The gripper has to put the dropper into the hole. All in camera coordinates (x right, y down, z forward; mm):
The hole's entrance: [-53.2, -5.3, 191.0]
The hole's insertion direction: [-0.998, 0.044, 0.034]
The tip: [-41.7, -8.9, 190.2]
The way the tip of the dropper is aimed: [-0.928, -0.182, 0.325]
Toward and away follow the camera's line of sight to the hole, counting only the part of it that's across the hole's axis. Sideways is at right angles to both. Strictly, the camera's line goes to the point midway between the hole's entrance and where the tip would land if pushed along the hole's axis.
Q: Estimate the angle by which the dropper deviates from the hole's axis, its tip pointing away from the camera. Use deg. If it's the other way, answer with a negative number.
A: 18
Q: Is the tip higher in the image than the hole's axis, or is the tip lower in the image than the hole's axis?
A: Higher
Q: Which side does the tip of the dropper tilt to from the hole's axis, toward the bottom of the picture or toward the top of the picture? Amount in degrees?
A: 12° up
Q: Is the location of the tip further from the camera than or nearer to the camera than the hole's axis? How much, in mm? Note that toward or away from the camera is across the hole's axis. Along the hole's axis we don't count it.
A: 0 mm
